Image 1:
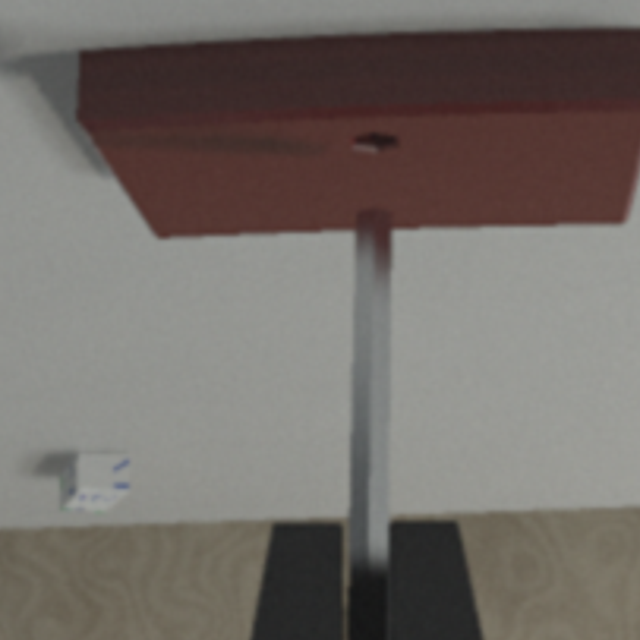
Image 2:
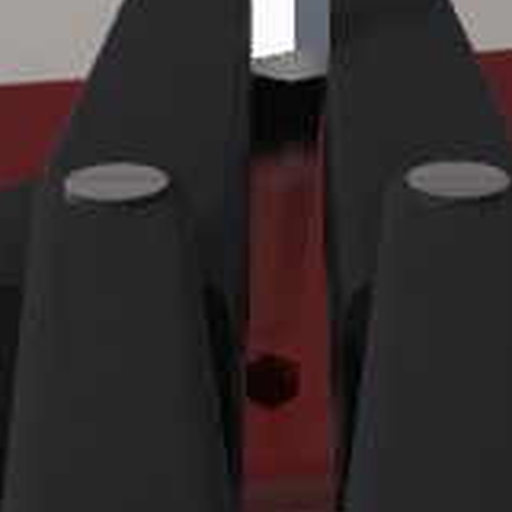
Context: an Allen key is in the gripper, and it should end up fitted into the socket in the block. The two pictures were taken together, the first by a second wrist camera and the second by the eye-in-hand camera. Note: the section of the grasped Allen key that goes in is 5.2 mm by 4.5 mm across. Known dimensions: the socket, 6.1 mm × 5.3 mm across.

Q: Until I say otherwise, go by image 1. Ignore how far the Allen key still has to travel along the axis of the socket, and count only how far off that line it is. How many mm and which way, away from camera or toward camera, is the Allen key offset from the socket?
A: 1.3 mm away from the camera.

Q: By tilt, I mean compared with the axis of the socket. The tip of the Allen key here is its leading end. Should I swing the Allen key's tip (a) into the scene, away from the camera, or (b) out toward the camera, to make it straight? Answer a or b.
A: b

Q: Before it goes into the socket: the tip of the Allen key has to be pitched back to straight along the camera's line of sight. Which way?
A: Toward the lens
